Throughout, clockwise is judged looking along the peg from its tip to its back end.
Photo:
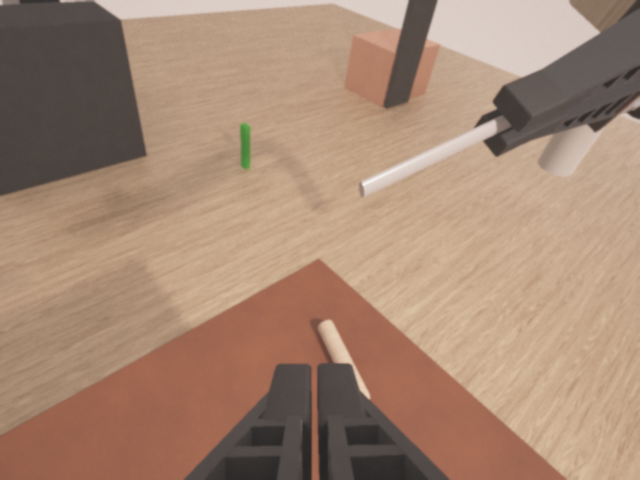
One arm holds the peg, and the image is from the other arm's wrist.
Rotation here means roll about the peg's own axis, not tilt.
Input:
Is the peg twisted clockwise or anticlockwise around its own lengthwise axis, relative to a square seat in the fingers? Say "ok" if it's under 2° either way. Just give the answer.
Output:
anticlockwise
